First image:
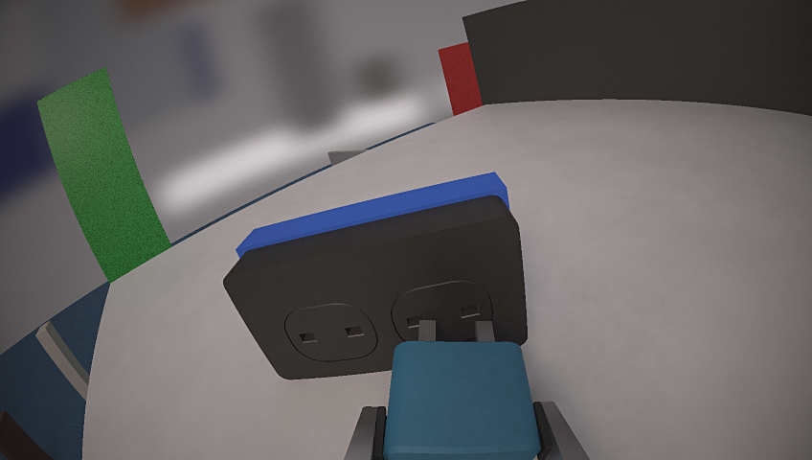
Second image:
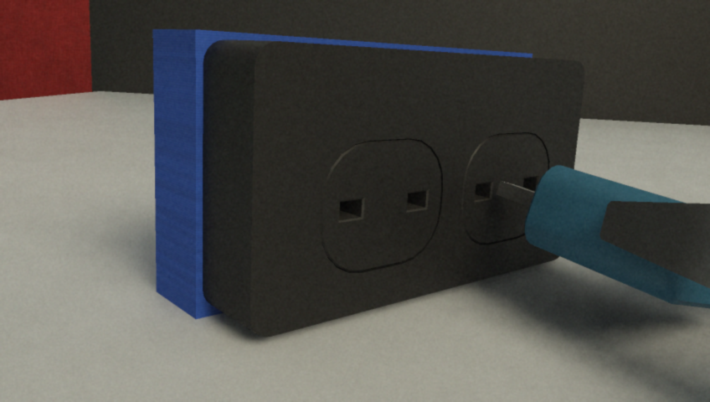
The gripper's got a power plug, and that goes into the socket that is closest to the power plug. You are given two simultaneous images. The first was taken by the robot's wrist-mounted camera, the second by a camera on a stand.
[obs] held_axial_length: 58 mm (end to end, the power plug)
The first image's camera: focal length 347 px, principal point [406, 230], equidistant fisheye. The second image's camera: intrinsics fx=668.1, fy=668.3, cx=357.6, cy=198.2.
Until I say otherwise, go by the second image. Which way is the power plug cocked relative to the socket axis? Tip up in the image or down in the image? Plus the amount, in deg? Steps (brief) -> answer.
Tip at [526, 194]
20 mm back along its center line: [584, 215]
If it were straight, that would be at [587, 208]
The difference has a component of 7.6 px down in the image
At about 3.7 px/mm, that's 7.6 / 3.7 = 2.1 mm
Its rear end leans asin(2.1 / 20) = 6° that way, so its tip points up in the image
Answer: Up, 6°

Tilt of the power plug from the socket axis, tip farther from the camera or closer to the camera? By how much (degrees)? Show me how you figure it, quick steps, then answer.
If it were straight, the power plug would be seen about 56° from end-on
It's seen about 54° from end-on
Its rear end leans 56 - 54 = 2° closer to the camera, so its tip points farther from the camera
Answer: Farther, 2°

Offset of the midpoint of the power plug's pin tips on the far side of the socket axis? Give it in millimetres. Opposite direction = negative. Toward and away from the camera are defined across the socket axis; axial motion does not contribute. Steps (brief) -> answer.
The second image: tip at [526, 194], socket at [508, 188]
The first image: tip at [455, 323], socket at [442, 316]
Let g be the gap along the axis, d the offset away from the second image's camera, and s the offset downward in the second image
s ≈ 0.7 mm
In the second image it looks 5.5 mm out along the axis: 0.81 g + 0.58 d = 5.5
In the first image it looks 4.8 mm across the axis (right is positive): 0.99 d - 0.1 s = 4.8
Solving: g = 3.3 mm, d = 4.9 mm
Answer: 4.9

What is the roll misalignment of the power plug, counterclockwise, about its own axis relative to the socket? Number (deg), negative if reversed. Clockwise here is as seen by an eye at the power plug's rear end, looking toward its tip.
-14

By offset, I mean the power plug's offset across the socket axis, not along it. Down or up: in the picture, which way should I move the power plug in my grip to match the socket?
up

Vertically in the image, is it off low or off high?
Low
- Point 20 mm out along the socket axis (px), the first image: [445, 352]
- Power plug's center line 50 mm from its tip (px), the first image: [460, 440]
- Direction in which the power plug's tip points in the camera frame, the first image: [0.06, -0.52, 0.85]
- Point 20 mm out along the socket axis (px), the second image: [568, 201]
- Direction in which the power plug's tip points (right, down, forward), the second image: [-0.59, -0.28, 0.75]
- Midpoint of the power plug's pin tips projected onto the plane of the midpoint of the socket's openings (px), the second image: [517, 192]
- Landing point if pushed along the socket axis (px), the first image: [454, 317]
